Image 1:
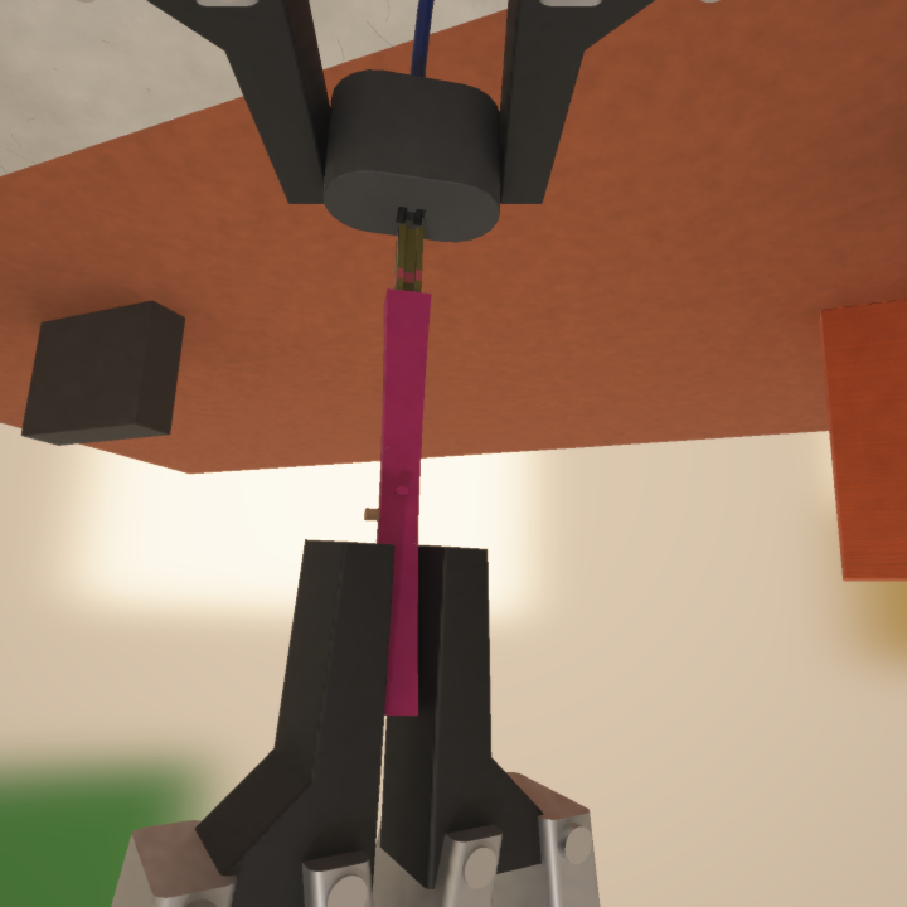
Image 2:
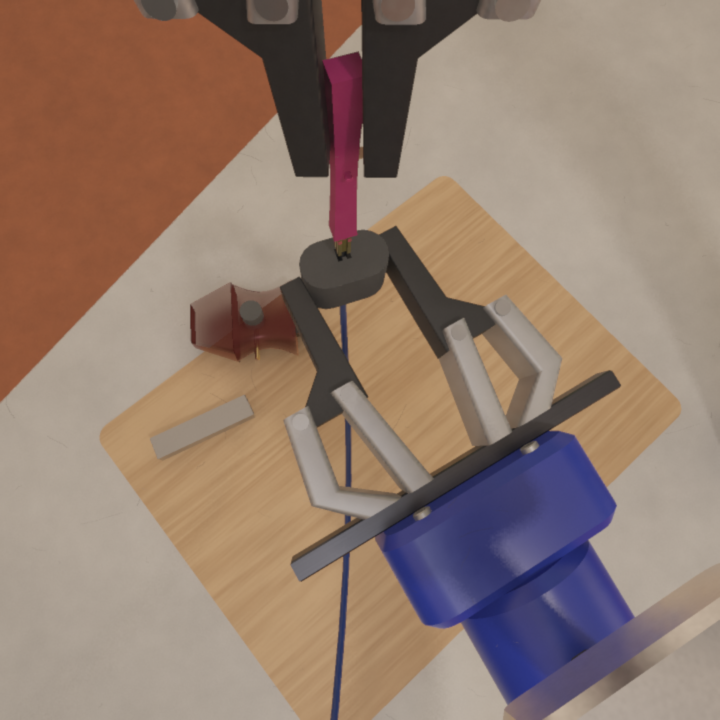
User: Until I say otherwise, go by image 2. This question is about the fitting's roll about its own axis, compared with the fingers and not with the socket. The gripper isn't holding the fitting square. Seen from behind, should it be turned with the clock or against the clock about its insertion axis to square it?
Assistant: It should be turned with the clock.

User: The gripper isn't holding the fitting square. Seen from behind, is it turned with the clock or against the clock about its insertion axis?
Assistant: It's turned against the clock.
